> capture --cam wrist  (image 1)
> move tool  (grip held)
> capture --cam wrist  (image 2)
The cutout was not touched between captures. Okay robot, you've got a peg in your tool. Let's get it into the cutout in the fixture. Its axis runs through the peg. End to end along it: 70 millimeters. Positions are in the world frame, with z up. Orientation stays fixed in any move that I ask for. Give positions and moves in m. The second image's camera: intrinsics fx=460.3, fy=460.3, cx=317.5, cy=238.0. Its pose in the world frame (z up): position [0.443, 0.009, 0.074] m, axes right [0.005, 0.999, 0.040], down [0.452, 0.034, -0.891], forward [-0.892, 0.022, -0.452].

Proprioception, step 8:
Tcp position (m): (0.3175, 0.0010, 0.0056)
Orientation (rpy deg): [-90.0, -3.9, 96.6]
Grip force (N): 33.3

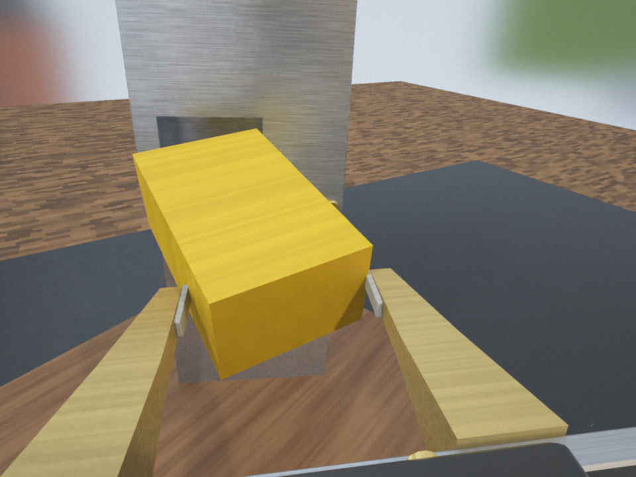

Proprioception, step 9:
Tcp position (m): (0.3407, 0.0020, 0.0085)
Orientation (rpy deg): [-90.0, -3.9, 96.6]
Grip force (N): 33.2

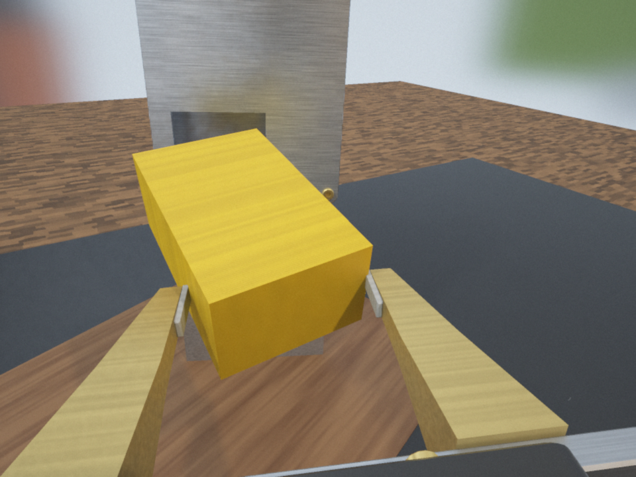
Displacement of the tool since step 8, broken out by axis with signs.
(0.0232, 0.0010, 0.0029)

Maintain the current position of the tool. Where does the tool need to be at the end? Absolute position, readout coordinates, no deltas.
(0.3407, 0.0020, 0.0085)

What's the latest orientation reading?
[-90.0, -3.9, 96.6]
